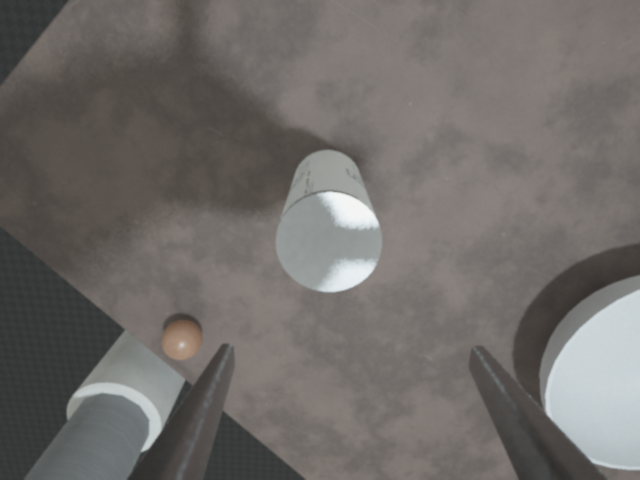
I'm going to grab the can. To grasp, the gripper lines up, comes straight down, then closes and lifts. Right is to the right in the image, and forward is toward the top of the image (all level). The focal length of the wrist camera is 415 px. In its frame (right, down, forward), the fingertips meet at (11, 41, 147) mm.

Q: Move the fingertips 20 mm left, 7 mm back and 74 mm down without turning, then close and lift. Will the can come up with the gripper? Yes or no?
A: No

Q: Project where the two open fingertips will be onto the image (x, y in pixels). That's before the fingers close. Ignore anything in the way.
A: (226, 279) and (384, 280)
